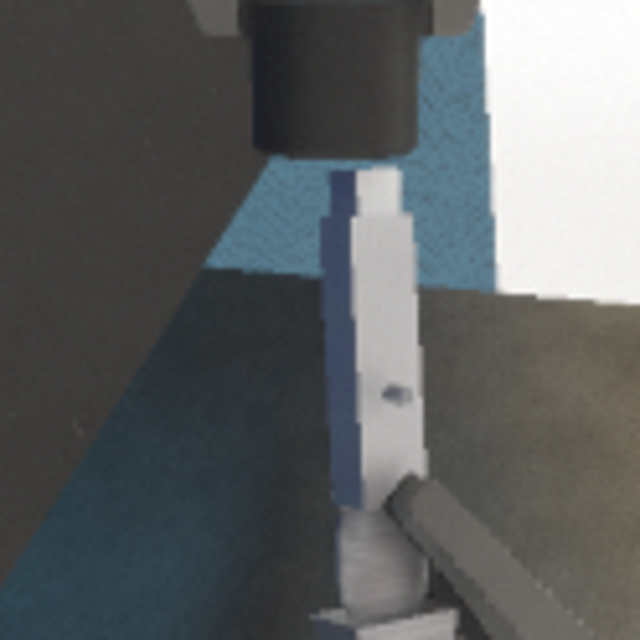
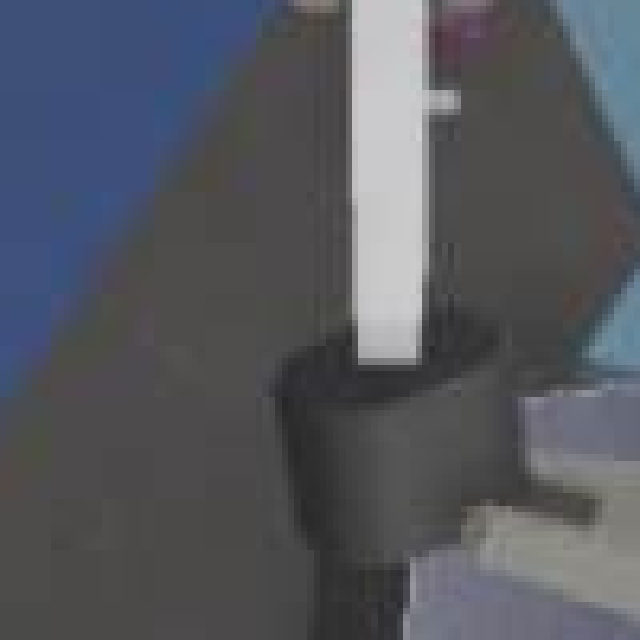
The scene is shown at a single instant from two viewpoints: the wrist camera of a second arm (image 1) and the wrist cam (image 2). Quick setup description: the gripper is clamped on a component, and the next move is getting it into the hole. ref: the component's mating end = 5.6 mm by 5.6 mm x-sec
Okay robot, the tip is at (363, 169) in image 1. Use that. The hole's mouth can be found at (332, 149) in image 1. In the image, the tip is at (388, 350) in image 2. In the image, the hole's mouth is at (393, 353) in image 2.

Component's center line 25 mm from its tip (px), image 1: (374, 399)
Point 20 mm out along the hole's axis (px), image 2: (364, 158)
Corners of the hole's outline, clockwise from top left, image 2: (347, 354), (403, 332), (439, 352), (383, 376)
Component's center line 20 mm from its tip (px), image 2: (389, 145)
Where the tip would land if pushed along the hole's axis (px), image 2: (392, 373)
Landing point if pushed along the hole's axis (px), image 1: (363, 147)
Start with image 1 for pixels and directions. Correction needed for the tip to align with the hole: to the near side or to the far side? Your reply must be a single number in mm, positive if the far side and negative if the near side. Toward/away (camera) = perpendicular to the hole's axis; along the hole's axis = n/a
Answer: -2.4
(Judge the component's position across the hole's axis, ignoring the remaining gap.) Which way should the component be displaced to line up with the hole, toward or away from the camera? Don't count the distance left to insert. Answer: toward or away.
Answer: toward
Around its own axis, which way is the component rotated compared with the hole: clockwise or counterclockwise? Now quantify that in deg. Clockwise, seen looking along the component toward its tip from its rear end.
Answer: Unclear from this view: probably between 48° clockwise and 19° clockwise. I'd look again from closer, or from another side.
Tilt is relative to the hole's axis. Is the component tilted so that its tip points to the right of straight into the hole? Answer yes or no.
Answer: no
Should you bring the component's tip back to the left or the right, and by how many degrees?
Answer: The right, 3°
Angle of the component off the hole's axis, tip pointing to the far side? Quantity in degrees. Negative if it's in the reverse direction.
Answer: 7
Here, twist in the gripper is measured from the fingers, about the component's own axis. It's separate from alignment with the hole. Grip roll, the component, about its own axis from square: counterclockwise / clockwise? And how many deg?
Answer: Can't tell exactly from this view: probably between 23° clockwise and 6° counterclockwise. A closer look or another angle would help.
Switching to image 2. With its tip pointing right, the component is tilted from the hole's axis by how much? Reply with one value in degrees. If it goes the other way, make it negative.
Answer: -8
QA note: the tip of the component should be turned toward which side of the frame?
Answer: Right
